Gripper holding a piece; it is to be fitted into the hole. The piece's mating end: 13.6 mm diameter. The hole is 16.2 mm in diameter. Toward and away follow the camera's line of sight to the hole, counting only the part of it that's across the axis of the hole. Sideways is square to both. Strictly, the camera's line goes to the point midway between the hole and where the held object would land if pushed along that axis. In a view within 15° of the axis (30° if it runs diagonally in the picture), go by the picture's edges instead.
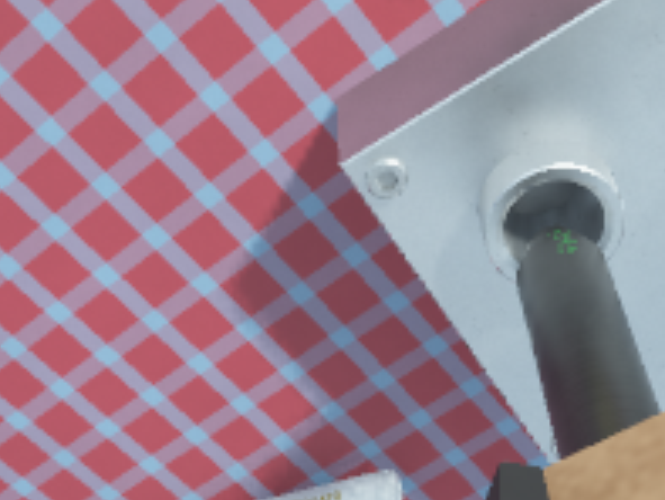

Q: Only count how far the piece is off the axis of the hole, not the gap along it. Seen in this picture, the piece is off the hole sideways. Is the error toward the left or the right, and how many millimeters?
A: Toward the left, 1 mm

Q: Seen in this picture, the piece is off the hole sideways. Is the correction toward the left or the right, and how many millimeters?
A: Toward the right, 1 mm
